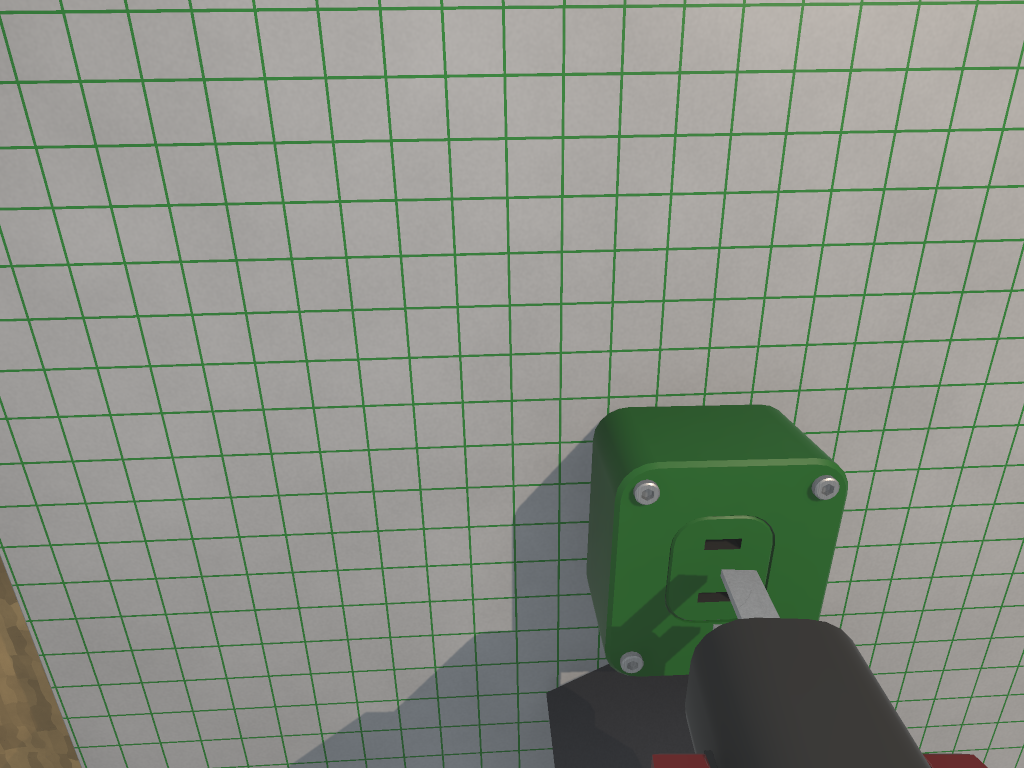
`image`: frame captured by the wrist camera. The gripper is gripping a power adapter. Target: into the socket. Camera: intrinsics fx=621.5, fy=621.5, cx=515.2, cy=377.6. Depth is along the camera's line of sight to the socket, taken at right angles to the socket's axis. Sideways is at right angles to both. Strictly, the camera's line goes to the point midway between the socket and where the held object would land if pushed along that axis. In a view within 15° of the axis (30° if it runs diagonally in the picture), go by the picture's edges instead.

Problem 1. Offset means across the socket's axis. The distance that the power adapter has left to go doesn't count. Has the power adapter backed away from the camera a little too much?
Yes

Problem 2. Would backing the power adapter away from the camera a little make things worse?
Yes

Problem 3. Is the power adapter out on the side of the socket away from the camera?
Yes

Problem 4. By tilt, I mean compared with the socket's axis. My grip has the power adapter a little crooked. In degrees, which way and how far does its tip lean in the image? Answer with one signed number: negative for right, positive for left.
-4.5°

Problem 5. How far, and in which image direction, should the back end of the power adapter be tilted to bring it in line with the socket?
4.5° to the right

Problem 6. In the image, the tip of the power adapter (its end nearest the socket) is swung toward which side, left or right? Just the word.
right

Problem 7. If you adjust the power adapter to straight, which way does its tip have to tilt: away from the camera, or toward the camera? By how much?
Toward the camera, 2.6 degrees

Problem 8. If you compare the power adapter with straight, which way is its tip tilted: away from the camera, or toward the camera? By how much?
Away from the camera, 2.6 degrees

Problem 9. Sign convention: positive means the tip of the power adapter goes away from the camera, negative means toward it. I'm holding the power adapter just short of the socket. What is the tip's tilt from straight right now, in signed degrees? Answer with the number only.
2.6
